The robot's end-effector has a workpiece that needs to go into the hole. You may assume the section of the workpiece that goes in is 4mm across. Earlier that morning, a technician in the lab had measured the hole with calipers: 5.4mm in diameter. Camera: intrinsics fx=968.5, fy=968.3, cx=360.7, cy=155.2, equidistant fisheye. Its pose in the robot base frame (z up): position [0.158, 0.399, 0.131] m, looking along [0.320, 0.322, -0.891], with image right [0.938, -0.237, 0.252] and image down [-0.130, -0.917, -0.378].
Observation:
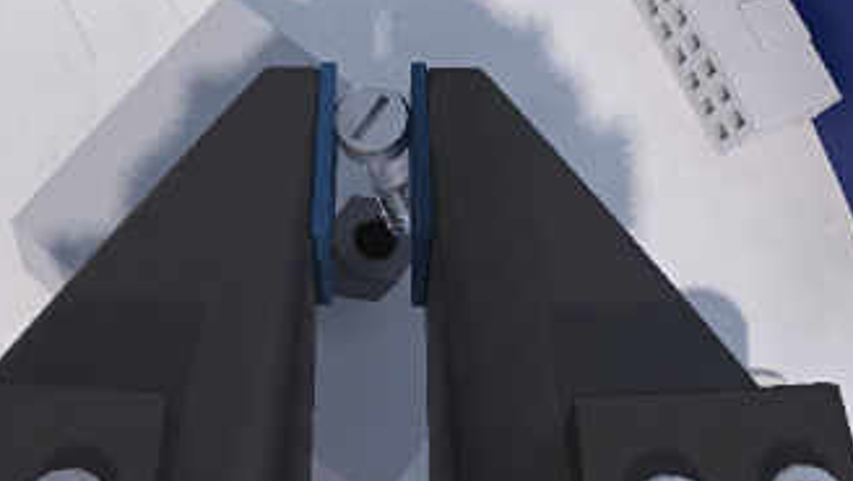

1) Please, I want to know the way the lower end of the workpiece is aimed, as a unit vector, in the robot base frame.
[0.37, -0.09, -0.92]
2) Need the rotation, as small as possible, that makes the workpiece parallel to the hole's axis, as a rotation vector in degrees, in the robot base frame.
[5, 22, 0]
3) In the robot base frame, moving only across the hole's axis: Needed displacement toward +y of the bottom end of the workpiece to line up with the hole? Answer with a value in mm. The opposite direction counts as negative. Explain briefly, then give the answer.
Move to the right ≈ -1.1 mm, along [0.97, -0.24, 0.00]
Move toward the bottom of the picture ≈ -0.4 mm, along [-0.24, -0.97, 0.00]
y: -1.1 × -0.24 + -0.4 × -0.97 = 0.7 mm
So: 0.7
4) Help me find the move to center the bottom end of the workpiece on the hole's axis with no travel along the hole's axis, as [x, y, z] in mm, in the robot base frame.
[-1.0, 0.6, 0.0]
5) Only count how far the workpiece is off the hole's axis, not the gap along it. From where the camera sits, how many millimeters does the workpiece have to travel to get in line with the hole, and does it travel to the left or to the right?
1.1 mm, to the left
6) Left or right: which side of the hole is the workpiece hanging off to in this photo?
right
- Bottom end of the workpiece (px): [402, 221]
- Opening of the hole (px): [375, 238]
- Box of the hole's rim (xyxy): [355, 219, 394, 258]
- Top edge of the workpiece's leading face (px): [402, 205]
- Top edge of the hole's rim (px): [375, 219]
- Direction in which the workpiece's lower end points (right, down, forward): [0.14, 0.38, 0.91]
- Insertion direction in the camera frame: [-0.25, 0.38, 0.89]
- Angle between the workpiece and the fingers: 71 degrees
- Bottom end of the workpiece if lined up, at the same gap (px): [393, 217]
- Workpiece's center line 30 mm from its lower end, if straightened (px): [492, 121]
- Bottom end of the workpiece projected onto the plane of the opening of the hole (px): [383, 241]
